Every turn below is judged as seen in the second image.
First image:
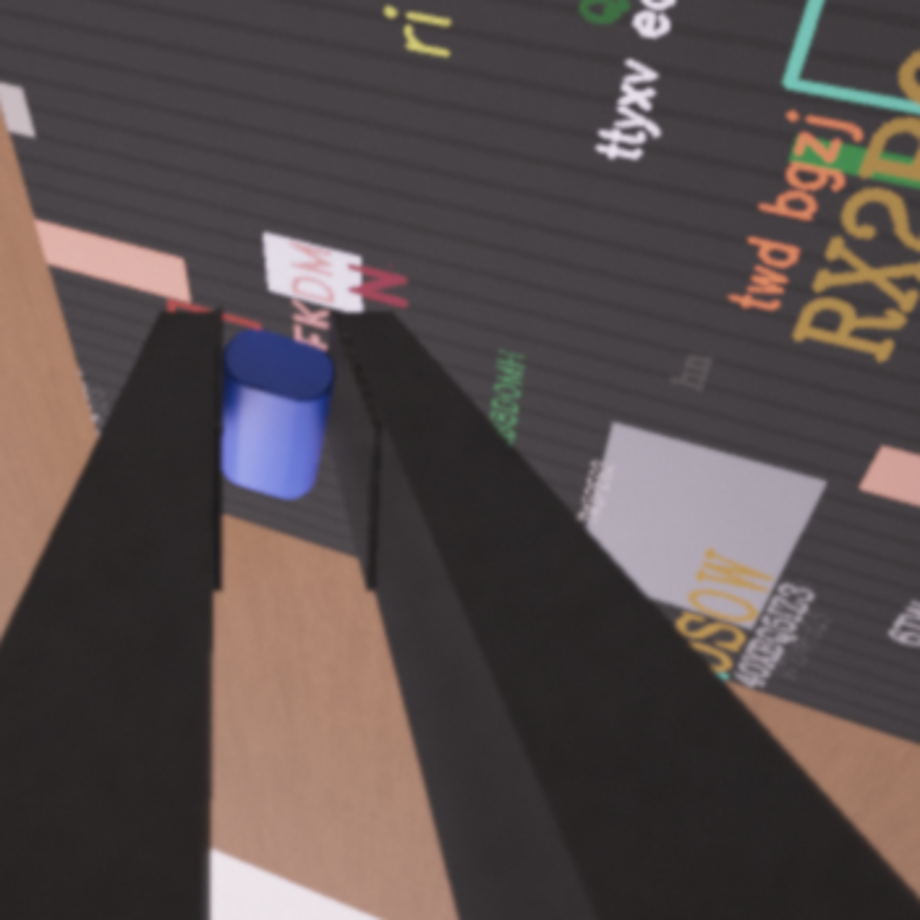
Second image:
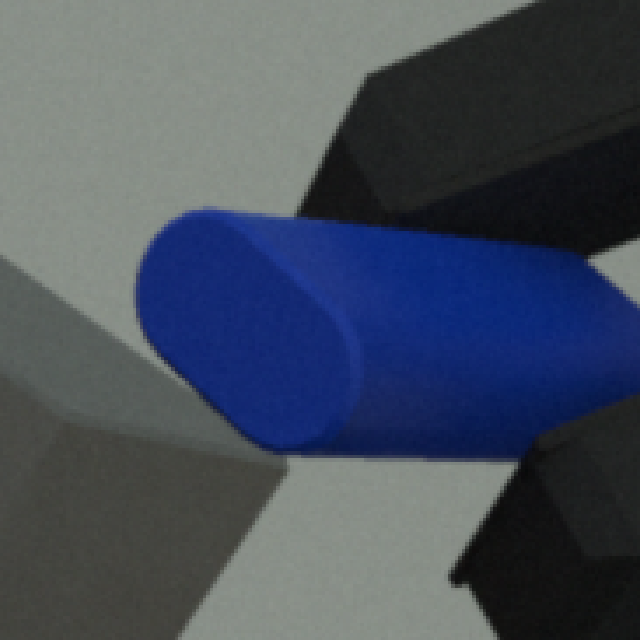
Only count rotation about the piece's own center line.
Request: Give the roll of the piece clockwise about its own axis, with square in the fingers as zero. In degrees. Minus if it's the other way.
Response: -17.7
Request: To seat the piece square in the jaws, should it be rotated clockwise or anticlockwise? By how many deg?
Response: clockwise, 17.7°
